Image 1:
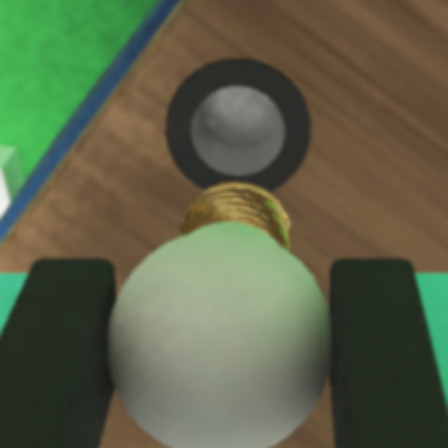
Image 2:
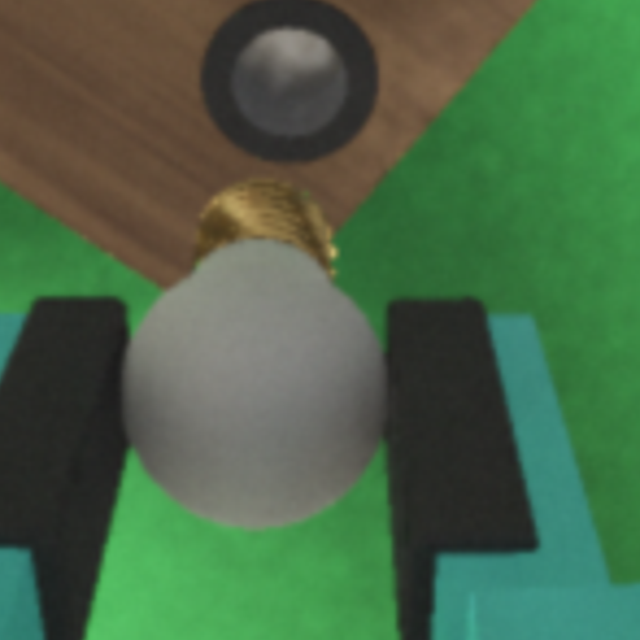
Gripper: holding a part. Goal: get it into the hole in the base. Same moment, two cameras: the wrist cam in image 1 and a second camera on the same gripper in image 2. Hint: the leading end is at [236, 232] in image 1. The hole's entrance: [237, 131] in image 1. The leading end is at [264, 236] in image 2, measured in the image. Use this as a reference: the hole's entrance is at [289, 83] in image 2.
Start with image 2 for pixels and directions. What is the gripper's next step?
Move the part 1.4 mm right and 0.6 mm towards the camera. Then push it straight in.
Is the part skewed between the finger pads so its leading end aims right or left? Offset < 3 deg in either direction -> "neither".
neither
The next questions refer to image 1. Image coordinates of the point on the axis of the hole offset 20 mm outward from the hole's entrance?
[232, 172]
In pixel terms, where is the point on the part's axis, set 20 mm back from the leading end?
[226, 303]
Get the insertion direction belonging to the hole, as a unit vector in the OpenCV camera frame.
[0.00, -0.32, 0.95]
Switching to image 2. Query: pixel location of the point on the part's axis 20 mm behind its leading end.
[258, 340]
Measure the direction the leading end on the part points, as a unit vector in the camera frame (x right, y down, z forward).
[-0.01, -0.42, 0.91]
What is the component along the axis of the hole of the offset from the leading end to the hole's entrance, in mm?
43.5
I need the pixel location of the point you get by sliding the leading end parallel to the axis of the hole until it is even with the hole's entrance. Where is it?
[278, 87]
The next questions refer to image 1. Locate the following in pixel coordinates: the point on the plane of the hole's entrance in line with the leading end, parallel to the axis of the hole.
[246, 128]
